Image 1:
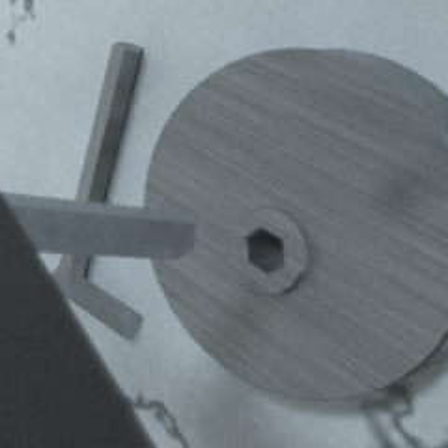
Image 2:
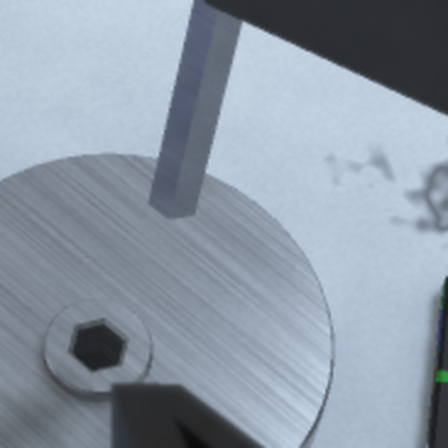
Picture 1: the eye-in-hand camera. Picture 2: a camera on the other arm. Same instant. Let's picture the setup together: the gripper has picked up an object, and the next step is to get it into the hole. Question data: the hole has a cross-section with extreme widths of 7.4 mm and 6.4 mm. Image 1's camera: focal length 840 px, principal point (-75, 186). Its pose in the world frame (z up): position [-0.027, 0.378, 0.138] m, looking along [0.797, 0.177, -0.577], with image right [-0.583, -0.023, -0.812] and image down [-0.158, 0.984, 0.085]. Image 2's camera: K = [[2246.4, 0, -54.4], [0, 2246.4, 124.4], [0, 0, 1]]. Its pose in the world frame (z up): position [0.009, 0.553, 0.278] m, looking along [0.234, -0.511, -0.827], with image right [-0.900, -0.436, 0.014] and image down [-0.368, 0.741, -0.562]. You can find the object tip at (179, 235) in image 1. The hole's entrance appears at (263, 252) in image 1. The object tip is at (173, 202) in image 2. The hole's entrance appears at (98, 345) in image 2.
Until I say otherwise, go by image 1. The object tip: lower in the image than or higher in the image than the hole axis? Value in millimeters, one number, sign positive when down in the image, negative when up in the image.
-5
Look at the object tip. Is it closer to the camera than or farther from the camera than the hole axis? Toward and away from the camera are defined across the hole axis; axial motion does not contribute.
Closer
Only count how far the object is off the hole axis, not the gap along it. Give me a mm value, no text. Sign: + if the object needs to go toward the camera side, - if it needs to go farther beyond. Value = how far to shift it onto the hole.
-7
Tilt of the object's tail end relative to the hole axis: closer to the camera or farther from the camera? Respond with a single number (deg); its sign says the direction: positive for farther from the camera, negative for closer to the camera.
-3
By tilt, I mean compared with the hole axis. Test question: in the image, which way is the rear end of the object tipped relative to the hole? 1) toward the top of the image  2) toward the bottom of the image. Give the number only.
1
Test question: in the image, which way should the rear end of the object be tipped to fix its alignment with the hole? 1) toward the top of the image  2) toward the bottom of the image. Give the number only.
2
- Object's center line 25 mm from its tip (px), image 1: (52, 225)
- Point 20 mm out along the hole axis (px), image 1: (187, 269)
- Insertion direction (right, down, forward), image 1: [0.81, -0.08, 0.58]
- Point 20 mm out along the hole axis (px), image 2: (109, 269)
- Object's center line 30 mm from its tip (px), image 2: (213, 30)
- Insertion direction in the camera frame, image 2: [-0.01, 0.56, 0.83]
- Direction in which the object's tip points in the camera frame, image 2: [-0.08, 0.68, 0.73]
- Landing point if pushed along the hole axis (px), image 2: (152, 316)
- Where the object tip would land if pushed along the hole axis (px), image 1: (294, 214)
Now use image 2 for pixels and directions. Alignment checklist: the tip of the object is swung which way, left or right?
left
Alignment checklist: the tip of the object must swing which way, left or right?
right
